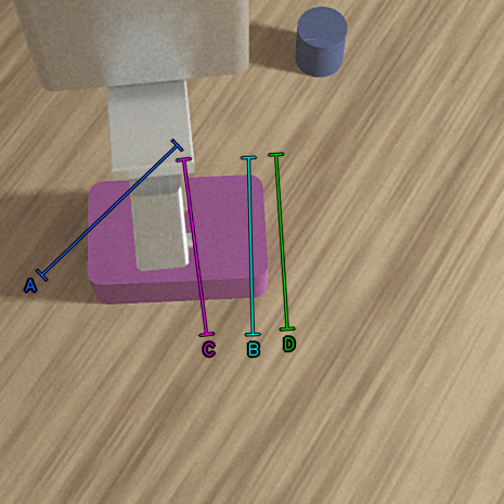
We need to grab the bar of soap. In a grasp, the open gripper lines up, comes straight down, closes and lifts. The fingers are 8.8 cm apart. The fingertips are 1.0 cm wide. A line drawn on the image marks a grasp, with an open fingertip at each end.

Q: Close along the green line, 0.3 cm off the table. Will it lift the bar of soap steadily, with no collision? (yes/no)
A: no
